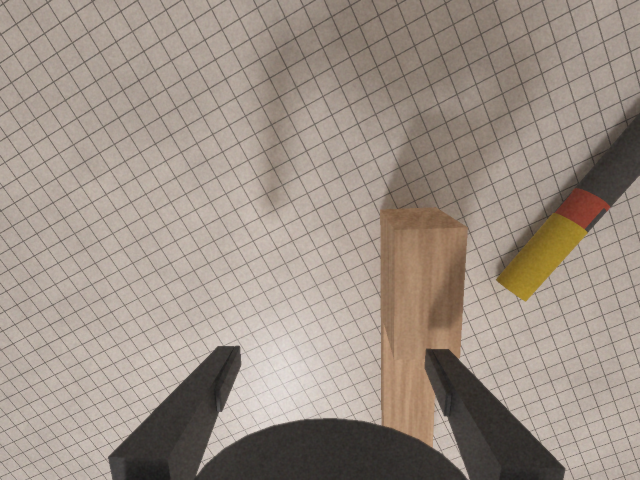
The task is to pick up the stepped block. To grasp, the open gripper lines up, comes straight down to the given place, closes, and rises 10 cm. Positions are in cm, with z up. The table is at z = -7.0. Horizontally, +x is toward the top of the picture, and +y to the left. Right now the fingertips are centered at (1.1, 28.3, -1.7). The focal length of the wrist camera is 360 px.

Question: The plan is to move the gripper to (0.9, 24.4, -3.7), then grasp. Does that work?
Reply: Yes
